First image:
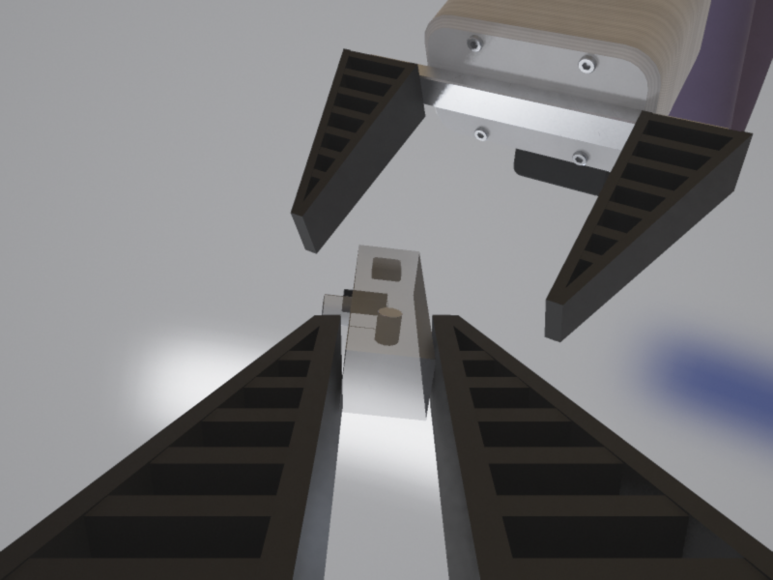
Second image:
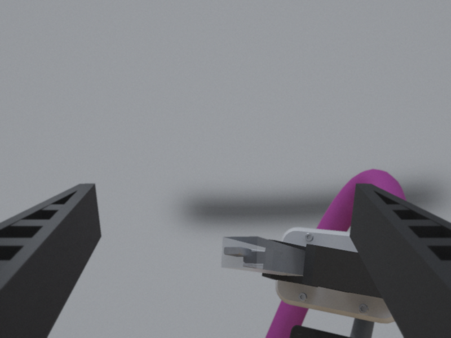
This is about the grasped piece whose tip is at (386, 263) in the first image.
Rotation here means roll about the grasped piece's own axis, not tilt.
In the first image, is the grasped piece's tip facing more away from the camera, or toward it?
Away
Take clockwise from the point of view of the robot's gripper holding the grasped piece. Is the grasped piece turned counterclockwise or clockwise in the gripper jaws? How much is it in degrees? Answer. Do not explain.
6.7° clockwise
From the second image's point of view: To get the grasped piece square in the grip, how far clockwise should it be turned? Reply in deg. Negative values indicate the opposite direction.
+6.7
